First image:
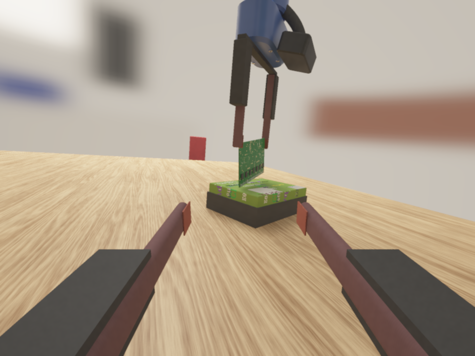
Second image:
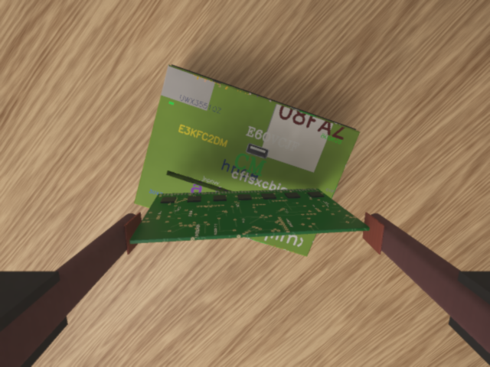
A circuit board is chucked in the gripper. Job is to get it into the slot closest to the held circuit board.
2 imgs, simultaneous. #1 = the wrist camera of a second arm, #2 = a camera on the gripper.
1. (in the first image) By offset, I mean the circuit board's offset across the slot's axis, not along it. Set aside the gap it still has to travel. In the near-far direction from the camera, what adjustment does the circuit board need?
Move it farther from the camera.

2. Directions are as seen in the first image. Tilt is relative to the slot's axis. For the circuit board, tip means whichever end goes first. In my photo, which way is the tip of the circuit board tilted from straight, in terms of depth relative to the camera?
Away from the camera

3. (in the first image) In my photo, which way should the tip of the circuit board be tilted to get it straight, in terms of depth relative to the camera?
Toward the camera

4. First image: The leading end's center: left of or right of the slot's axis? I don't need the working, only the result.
Right

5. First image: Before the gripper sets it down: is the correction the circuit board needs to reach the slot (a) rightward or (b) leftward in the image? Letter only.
b

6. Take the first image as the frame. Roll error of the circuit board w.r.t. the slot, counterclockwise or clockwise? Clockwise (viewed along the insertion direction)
Counterclockwise

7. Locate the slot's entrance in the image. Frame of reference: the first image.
[249, 183]

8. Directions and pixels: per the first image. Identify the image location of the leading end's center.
[252, 179]

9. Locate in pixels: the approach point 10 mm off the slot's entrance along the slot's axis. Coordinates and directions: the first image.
[250, 176]

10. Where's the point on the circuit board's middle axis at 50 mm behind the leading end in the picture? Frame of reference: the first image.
[253, 146]

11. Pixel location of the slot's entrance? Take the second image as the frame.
[241, 196]

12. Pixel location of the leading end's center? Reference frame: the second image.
[240, 192]

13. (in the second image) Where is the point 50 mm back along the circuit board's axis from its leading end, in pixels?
[253, 226]

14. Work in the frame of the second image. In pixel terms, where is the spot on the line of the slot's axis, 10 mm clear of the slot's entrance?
[241, 201]

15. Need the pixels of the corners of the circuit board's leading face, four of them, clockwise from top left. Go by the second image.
[162, 193], [313, 188], [313, 190], [163, 196]

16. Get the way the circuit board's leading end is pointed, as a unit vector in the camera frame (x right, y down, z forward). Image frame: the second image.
[-0.12, -0.27, 0.96]

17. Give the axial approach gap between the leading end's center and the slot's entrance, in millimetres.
7.2 mm

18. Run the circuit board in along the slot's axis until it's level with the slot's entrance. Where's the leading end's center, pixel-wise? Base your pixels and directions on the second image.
[240, 189]

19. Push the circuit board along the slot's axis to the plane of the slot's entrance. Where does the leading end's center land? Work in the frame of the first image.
[252, 183]

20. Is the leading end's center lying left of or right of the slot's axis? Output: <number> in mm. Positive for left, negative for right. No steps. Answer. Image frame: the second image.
0.8
